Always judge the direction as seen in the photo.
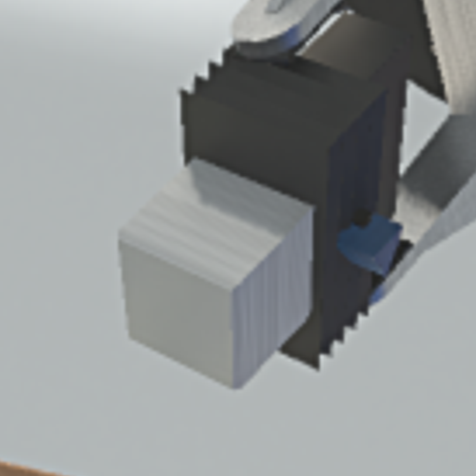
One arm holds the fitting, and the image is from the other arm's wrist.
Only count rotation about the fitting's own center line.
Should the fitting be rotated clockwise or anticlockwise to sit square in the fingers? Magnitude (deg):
16° anticlockwise
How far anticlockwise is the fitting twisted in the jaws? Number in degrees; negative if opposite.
-16
